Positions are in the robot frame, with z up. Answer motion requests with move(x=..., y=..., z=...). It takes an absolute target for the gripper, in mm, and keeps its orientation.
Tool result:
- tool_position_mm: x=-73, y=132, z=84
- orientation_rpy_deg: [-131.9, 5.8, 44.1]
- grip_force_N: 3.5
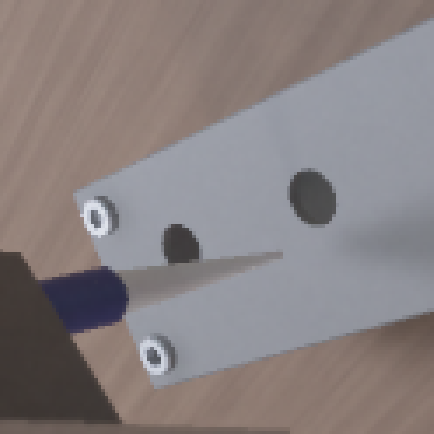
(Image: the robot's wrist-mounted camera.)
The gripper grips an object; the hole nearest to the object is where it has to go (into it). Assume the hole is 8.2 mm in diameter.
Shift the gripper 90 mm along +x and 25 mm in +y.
move(x=17, y=157, z=84)
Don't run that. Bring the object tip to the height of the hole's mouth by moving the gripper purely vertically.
move(x=-73, y=132, z=78)
